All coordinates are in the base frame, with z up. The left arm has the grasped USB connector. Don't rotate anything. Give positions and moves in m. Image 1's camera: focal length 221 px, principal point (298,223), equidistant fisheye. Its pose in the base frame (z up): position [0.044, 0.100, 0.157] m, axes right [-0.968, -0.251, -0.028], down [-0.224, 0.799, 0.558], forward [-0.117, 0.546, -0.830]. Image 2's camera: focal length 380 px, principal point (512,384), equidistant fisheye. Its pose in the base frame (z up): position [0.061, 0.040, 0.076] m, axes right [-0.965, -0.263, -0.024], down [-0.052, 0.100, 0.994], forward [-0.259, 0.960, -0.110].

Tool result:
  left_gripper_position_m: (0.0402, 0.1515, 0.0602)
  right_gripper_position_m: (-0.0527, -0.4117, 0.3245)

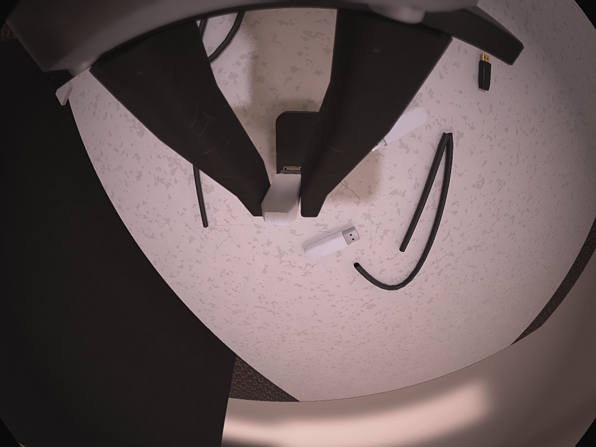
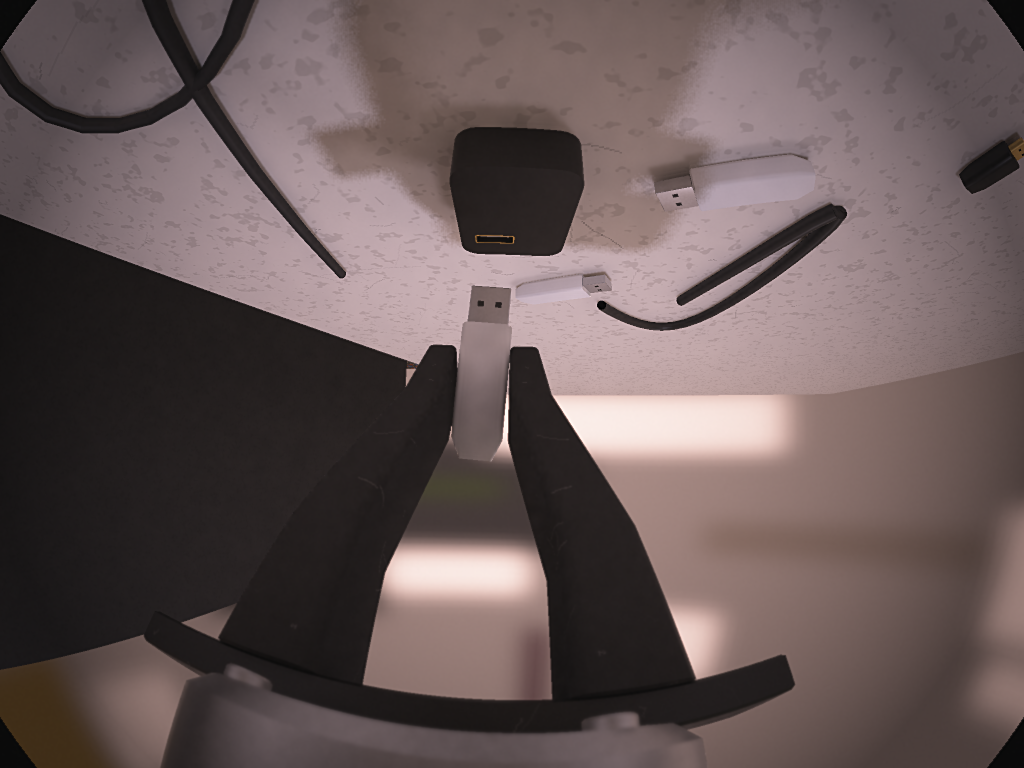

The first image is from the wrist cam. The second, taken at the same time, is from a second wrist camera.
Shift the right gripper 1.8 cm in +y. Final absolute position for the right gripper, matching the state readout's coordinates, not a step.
(-0.0527, -0.3937, 0.3245)
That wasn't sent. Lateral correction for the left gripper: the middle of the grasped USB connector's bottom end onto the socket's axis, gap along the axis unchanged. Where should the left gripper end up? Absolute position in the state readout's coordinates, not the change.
(0.0388, 0.1568, 0.0602)
